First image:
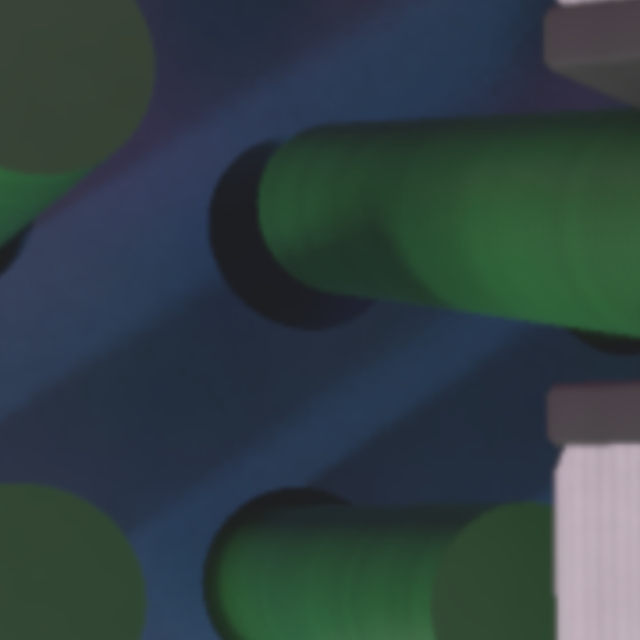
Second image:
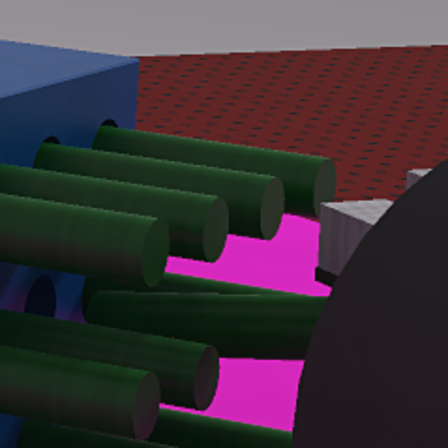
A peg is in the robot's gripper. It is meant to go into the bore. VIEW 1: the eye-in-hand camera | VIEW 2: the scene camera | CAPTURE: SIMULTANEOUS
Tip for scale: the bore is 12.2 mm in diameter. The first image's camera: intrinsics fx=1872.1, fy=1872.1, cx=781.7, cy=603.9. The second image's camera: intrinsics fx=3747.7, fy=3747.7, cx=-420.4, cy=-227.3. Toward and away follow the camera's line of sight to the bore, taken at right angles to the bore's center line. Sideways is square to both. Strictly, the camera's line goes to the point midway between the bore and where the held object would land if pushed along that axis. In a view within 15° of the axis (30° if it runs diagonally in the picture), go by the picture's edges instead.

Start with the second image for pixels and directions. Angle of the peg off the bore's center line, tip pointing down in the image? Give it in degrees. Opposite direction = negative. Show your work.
Tip at [100, 322]
30 mm back along its center line: [276, 327]
If it were straight, that would be at [283, 354]
The difference has a component of 25.2 px up in the image
At about 6.68 px/mm, that's 25.2 / 6.68 = 3.8 mm
Its tail end leans asin(3.8 / 30) = 7° that way, so its tip points down in the image
Answer: 7
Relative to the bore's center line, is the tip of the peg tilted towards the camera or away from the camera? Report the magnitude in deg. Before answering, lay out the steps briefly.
If it were straight, the peg would be seen about 67° from end-on
It's seen about 61° from end-on
Its tail end leans 67 - 61 = 6° towards the camera, so its tip points away from the camera
Answer: 6° away
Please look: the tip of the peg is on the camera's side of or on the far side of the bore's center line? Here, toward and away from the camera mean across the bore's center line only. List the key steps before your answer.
The second image: tip at [100, 322], bore at [39, 313]
The first image: tip at [340, 208], bore at [305, 233]
Let g be the gap along the axis, d the offset away from the second image's camera, and s the offset downward in the second image
s ≈ -0.2 mm
In the second image it looks 9.5 mm out along the axis: 0.92 g + 0.4 d = 9.5
In the first image it looks 2.4 mm out along the axis: 0.32 g - 0.7 d + 0.64 s = 2.4
Solving: g = 9.9 mm, d = 0.9 mm
Answer: Far side
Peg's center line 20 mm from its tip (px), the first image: [492, 216]
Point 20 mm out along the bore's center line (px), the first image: [413, 184]
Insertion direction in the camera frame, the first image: [-0.51, -0.04, 0.86]
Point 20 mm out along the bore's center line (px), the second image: [158, 333]
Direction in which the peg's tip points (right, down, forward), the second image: [-0.80, 0.06, 0.60]
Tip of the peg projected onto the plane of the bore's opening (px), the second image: [42, 312]
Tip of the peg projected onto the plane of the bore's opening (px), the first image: [291, 231]
